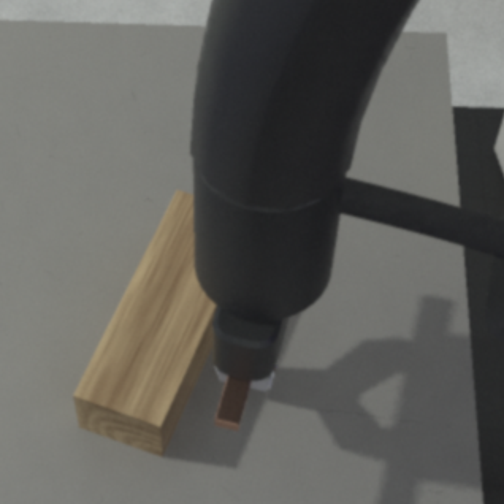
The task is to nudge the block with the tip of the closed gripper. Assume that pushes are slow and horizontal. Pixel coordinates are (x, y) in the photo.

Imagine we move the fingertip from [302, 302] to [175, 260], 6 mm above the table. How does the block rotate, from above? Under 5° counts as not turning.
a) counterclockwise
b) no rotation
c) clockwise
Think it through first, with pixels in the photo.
In the photo, it goes mostly left.
The center of mass is at [170, 318]. Projected to the push's height, it's at [170, 329].
The push's line passes above the center of mass.
Pushing left, above the center of mass, turns it counterclockwise.
Answer: a
